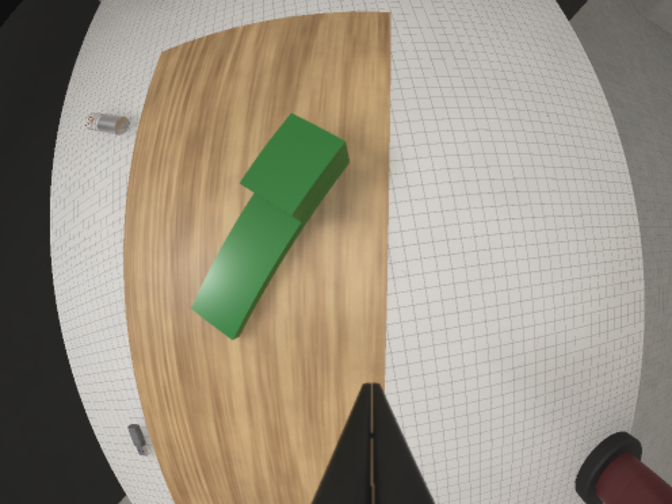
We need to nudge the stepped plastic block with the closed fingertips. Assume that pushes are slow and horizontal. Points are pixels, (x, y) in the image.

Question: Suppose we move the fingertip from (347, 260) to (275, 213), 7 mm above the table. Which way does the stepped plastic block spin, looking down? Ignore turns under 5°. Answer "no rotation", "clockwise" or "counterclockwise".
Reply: clockwise
